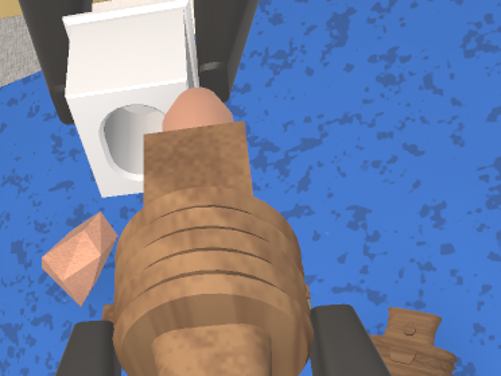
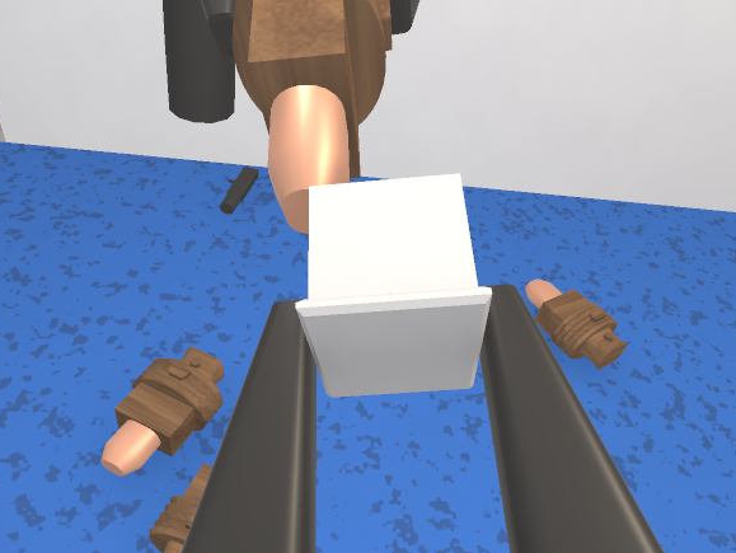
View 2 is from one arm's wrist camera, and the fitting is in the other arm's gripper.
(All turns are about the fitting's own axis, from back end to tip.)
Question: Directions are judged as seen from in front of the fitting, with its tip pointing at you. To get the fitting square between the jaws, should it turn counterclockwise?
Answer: yes
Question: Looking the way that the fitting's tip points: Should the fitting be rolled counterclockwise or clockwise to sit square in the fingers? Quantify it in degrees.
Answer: 3 degrees clockwise
